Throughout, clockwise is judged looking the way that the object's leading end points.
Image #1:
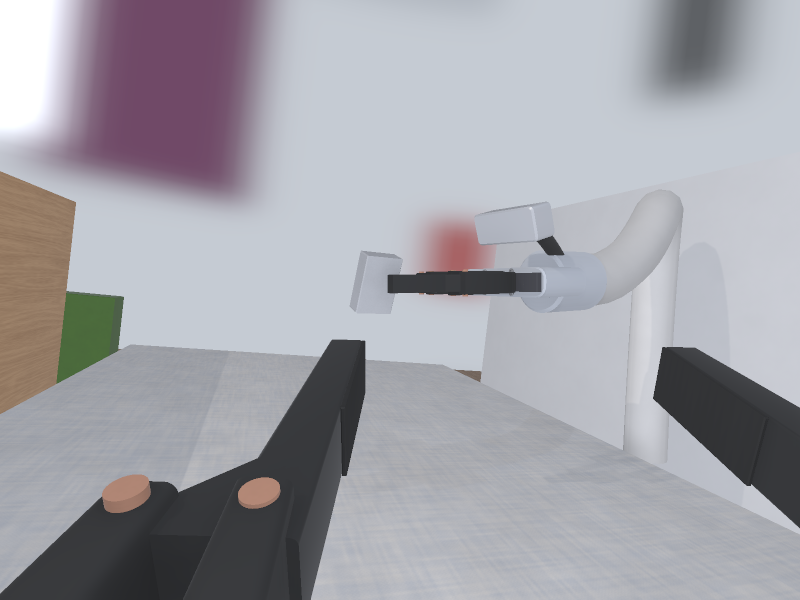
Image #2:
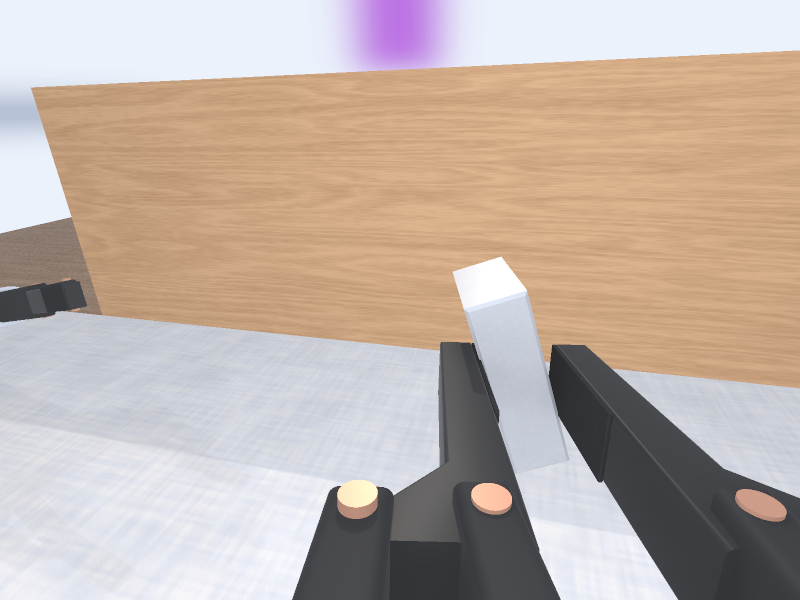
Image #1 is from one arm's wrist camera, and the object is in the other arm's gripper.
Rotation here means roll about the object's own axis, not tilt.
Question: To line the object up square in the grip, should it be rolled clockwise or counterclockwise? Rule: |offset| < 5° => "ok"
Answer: clockwise
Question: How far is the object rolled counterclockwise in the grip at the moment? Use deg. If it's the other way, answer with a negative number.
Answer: 19
